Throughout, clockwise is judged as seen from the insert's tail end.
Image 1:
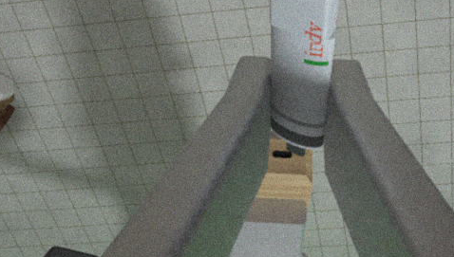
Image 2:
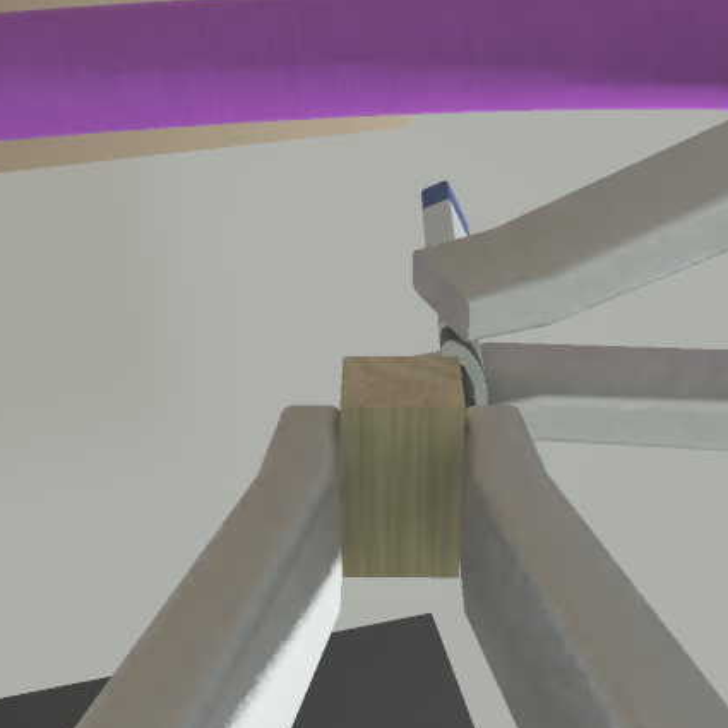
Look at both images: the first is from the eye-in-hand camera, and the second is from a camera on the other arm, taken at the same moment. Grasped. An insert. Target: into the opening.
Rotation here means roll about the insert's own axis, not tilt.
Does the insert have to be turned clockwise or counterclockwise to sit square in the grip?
Counterclockwise
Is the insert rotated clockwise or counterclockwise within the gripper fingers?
Clockwise
